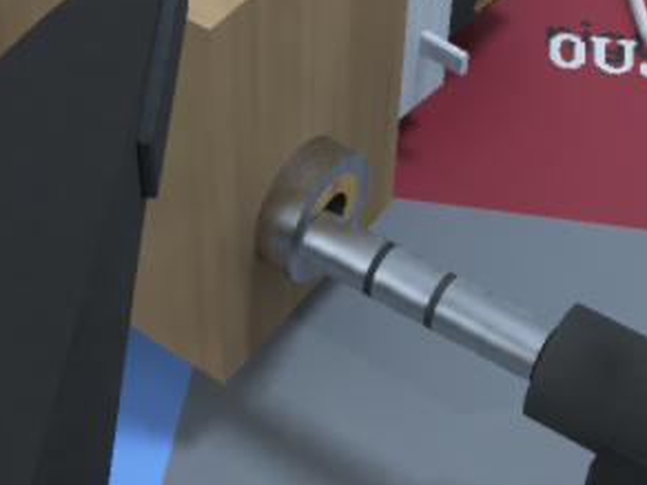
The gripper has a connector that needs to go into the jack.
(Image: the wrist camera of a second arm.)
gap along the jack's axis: 0 mm

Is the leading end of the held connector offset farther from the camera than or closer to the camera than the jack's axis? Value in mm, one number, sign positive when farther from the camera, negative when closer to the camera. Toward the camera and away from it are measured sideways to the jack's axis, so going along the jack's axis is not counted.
-4
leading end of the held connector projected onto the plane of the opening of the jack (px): [308, 231]
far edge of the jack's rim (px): [339, 223]
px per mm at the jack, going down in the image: 8.8
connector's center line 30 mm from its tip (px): [552, 359]
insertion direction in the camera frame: [-0.82, -0.39, 0.42]
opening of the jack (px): [330, 218]

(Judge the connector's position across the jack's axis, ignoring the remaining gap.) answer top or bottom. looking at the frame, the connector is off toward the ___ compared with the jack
bottom

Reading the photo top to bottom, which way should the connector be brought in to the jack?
Toward the top
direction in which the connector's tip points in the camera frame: [-0.83, -0.38, 0.41]

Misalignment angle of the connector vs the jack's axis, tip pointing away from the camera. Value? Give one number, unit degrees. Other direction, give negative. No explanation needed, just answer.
-1
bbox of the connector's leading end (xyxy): [298, 214, 320, 250]
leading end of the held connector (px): [309, 232]
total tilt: 2°
